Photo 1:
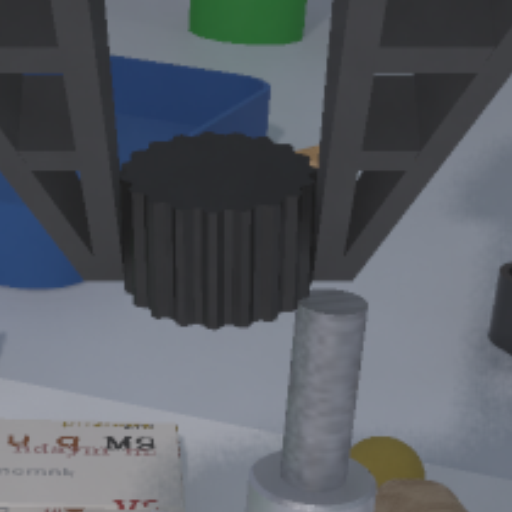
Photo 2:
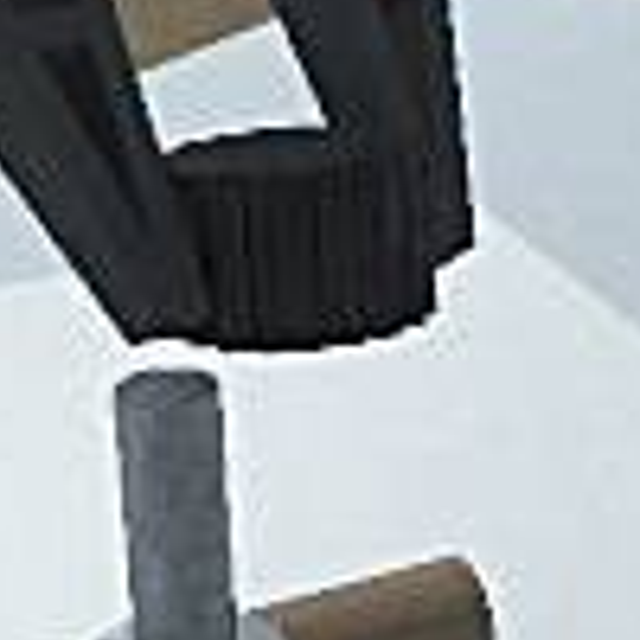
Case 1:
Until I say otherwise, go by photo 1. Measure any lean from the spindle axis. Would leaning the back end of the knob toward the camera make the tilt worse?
Yes

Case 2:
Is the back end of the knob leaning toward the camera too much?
Yes

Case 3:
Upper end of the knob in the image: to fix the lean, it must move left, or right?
right

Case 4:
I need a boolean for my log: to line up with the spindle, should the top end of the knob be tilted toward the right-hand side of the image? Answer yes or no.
yes

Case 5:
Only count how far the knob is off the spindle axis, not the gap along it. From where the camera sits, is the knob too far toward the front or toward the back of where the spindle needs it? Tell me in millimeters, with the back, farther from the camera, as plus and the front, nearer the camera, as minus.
-1.5 mm

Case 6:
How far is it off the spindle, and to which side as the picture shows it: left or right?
13.5 mm to the left

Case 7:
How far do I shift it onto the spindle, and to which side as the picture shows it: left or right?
13.5 mm to the right

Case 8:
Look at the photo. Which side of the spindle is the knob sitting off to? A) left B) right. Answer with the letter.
A
